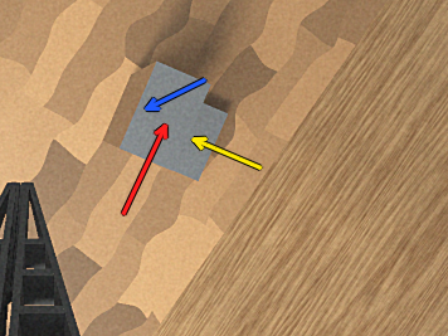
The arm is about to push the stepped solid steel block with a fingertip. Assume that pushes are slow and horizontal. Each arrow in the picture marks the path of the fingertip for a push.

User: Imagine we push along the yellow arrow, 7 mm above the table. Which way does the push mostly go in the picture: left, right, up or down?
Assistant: left

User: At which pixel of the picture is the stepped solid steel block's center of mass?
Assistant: (154, 119)

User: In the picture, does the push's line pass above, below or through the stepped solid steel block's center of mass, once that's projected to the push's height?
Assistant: Through it

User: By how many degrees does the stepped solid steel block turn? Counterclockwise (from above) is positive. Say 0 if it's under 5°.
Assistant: 0
